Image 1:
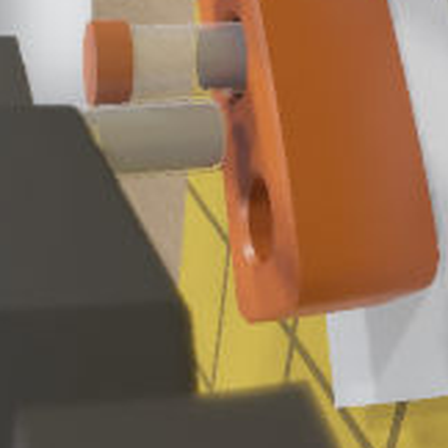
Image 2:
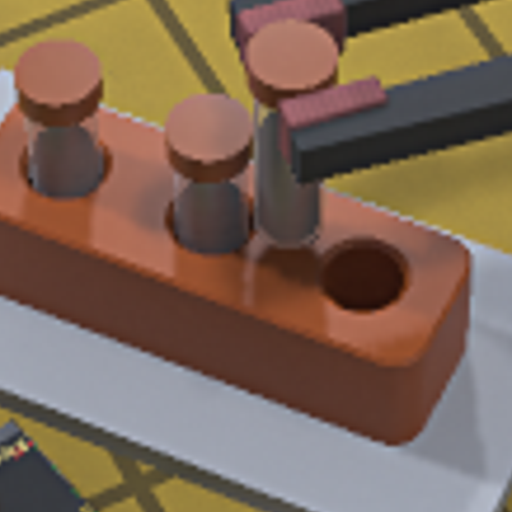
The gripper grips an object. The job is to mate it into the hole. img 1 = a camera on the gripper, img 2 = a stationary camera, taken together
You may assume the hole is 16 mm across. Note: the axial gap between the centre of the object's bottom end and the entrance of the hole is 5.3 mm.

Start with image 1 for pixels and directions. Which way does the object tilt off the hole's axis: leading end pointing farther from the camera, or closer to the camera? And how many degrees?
0 degrees
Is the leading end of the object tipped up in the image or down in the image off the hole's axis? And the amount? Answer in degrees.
1 degree up
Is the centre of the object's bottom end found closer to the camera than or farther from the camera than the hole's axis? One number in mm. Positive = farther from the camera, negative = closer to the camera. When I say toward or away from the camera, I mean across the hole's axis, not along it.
2
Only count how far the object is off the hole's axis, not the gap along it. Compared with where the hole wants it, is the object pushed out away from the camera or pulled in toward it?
Pushed out
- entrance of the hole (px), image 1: [255, 220]
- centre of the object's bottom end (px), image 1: [219, 134]
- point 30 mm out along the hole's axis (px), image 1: [92, 232]
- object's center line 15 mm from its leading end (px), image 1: [140, 140]
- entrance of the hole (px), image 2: [363, 275]
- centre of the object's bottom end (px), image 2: [288, 223]
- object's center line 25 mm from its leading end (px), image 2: [290, 142]
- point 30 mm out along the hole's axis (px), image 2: [365, 177]
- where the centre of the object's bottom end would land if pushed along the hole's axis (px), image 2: [288, 240]
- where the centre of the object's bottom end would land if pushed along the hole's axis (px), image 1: [246, 132]
